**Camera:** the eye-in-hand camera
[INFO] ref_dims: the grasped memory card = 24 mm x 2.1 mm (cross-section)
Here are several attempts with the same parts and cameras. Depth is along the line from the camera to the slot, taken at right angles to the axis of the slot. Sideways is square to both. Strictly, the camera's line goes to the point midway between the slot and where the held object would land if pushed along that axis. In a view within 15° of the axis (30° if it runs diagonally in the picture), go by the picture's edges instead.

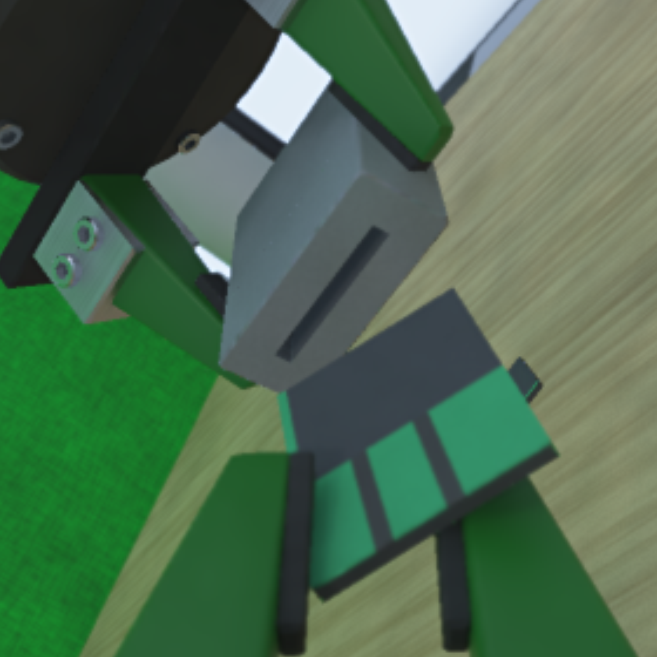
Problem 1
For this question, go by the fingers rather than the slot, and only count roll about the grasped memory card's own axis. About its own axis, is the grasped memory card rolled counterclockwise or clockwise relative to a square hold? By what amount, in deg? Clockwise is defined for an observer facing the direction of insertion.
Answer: 30° counterclockwise
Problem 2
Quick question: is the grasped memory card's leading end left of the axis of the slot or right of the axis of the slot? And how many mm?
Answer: 4.4 mm right
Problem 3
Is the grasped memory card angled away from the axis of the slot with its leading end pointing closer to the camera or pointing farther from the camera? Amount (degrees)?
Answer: 9° farther
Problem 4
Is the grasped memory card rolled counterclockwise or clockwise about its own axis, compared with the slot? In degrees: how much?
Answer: 27° clockwise

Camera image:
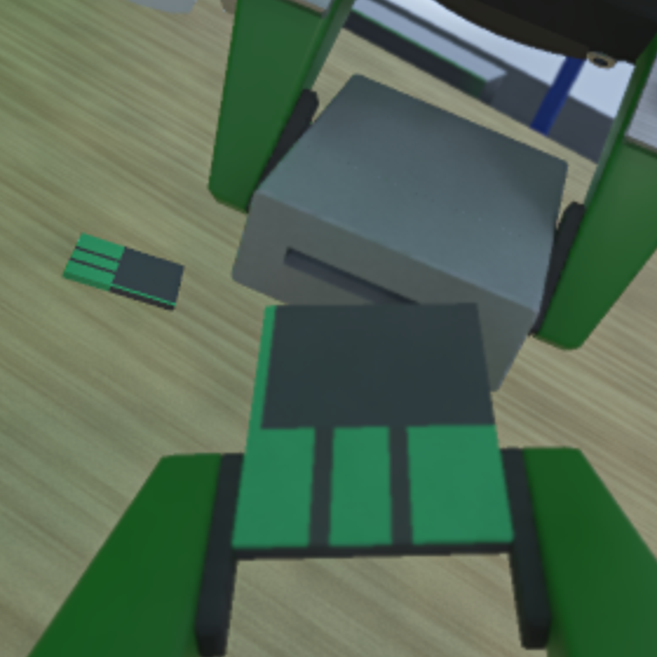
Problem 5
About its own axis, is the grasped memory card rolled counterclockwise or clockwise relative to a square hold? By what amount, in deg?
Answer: 0°
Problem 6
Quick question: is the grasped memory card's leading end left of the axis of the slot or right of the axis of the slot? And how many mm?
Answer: 0.0 mm
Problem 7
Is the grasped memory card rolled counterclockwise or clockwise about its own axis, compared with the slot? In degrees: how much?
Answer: 18° counterclockwise

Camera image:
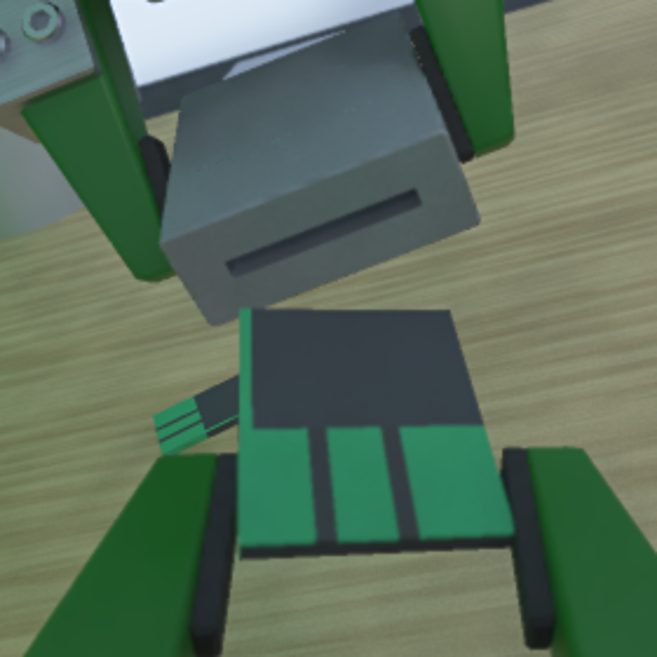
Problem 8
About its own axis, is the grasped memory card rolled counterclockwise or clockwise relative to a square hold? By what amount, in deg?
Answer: 6° clockwise
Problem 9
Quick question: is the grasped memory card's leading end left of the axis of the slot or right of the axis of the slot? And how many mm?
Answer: 1.4 mm right
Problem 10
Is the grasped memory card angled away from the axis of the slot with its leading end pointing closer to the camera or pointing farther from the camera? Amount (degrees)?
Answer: 1° closer
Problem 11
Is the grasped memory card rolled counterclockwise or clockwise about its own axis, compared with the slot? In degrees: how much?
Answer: 27° clockwise

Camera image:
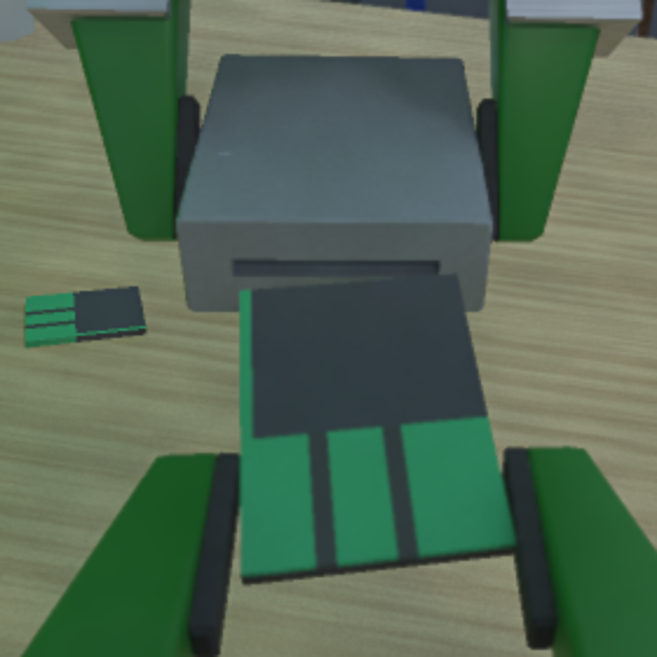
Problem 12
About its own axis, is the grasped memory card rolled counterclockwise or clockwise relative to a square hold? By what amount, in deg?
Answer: 0°
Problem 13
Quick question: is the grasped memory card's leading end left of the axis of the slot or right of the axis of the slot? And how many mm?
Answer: 1.7 mm right
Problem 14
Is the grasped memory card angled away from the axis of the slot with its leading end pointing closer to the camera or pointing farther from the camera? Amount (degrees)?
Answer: 9° closer
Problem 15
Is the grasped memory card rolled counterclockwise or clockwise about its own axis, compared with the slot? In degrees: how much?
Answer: 1° counterclockwise
